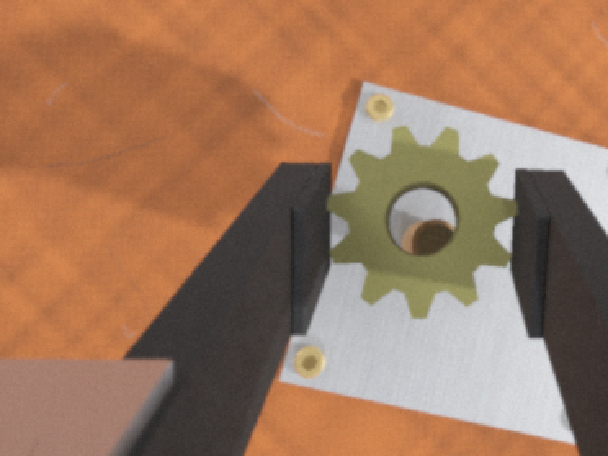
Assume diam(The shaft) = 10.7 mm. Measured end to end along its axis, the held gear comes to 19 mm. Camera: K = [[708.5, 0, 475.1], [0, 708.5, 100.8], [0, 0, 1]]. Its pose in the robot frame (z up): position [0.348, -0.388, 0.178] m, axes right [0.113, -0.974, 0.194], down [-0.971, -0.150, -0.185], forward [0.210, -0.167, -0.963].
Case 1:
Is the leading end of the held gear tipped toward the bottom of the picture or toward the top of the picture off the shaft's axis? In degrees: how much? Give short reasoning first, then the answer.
Leading end at (422, 221)
10 mm back along its center line: (422, 220)
If it were straight, that would be at (428, 220)
The difference has a component of 0.5 px toward the top of the picture
At about 5.17 px/mm, that's 0.5 / 5.17 = 0.1 mm
Its tail end leans asin(0.1 / 10) = 1° that way, so its leading end points toward the bottom of the picture
Answer: down, 1 degree
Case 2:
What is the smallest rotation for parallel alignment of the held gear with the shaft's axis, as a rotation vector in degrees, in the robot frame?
[7, 0, 0]
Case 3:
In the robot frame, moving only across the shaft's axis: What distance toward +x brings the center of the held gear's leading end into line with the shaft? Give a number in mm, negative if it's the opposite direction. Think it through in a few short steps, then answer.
Move to the right ≈ 3.5 mm, along [0.12, -0.99, 0.00]
Move toward the bottom of the picture ≈ 4.6 mm, along [-0.99, -0.12, 0.00]
x: 3.5 × 0.12 + 4.6 × -0.99 = -4.1 mm
Answer: -4.1
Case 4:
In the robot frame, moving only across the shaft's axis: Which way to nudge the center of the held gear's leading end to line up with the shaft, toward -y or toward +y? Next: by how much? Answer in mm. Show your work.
Move to the right ≈ 3.5 mm, along [0.12, -0.99, 0.00]
Move toward the bottom of the picture ≈ 4.6 mm, along [-0.99, -0.12, 0.00]
y: 3.5 × -0.99 + 4.6 × -0.12 = -4.0 mm
Answer: -y, 4.0 mm
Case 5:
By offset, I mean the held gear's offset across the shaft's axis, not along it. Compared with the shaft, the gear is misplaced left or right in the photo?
Left
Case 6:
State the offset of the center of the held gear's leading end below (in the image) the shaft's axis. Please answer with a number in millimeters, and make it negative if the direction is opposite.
-4.6
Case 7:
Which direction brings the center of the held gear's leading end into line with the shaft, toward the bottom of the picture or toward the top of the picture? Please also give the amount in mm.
down, 4.6 mm
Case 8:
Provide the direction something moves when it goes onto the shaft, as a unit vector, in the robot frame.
[0.00, 0.00, -1.00]
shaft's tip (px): (437, 244)
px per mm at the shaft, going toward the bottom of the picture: 4.8
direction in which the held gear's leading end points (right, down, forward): [-0.07, 0.20, 0.98]
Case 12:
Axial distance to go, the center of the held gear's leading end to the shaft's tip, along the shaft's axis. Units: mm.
Hard to tell when looking along the axis: roughly 0 to 15 mm. A look from the side would help.
